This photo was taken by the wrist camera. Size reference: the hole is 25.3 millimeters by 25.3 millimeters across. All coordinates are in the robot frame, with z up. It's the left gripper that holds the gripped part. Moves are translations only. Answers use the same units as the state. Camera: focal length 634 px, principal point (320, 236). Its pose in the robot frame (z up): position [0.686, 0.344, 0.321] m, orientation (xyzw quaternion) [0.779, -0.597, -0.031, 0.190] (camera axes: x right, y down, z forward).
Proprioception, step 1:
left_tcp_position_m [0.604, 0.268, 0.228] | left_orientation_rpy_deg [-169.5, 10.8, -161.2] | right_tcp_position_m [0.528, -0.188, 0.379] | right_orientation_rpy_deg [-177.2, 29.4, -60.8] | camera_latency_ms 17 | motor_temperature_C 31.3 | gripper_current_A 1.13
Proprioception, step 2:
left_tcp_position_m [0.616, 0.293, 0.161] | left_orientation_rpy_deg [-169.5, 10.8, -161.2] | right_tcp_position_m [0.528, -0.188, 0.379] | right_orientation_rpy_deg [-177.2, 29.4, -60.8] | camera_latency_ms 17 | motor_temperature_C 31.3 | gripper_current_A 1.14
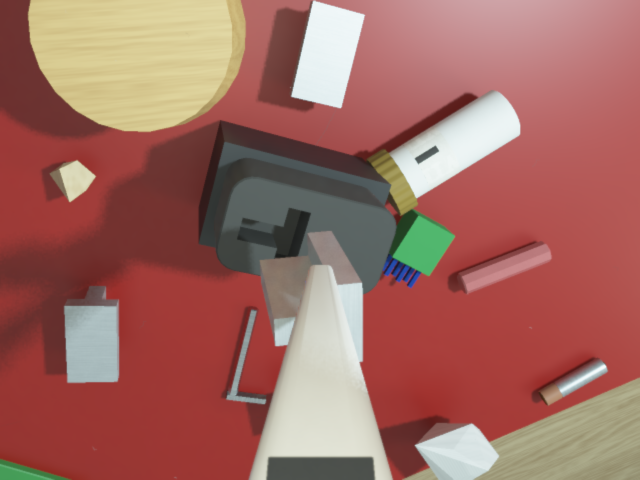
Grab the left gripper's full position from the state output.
[0.616, 0.293, 0.161]

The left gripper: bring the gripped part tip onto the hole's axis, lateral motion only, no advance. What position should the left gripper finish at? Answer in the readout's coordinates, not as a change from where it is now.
[0.613, 0.297, 0.161]

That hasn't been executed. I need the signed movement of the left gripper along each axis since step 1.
[0.012, 0.025, -0.067]

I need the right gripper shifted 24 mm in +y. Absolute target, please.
[0.528, -0.164, 0.379]
